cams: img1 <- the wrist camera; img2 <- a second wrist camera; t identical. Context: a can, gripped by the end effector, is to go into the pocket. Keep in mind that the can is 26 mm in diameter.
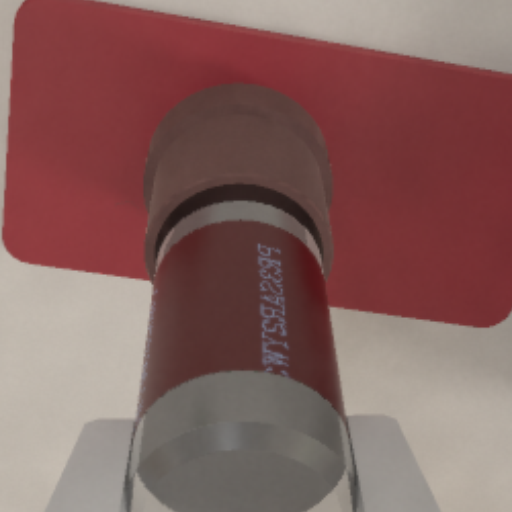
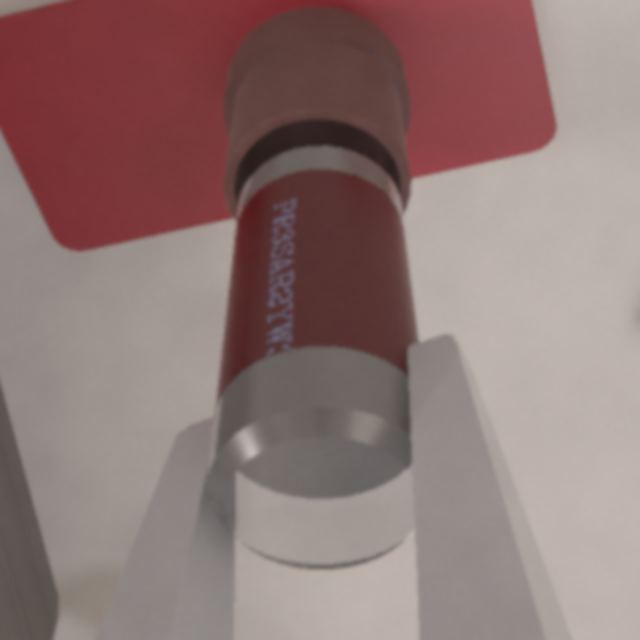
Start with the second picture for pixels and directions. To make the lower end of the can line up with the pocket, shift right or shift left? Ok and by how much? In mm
Left, 0.3 mm

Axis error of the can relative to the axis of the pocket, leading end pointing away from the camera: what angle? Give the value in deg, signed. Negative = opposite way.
0

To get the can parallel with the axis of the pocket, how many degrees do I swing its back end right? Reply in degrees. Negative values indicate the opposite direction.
0
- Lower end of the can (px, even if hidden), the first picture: (239, 265)
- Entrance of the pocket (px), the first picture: (239, 257)
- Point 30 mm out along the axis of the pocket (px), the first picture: (240, 382)
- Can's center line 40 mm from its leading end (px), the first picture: (241, 452)
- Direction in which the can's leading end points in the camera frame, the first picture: [-0.02, -0.51, 0.86]
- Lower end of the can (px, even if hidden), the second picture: (319, 205)
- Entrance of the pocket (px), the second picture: (317, 189)
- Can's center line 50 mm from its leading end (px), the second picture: (322, 503)
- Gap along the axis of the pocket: 3.3 mm
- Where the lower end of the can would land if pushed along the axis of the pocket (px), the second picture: (319, 192)
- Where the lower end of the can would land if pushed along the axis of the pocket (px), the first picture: (239, 253)
